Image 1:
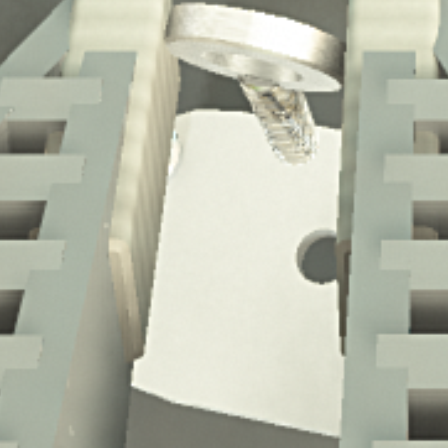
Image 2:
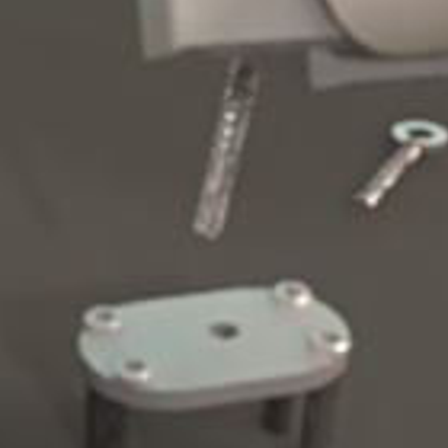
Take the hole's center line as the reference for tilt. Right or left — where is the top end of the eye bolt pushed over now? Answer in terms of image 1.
It is pushed over to the right.

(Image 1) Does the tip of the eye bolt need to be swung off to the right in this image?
Yes.

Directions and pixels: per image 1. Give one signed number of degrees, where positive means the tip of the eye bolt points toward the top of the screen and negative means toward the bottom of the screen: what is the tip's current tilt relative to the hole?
5.0

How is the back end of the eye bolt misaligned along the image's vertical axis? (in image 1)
Tilted down

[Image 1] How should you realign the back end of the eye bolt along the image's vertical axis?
Tilt it up

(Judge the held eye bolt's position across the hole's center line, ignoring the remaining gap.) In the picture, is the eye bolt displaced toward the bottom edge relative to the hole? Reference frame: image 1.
No

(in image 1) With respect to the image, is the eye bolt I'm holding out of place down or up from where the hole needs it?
up
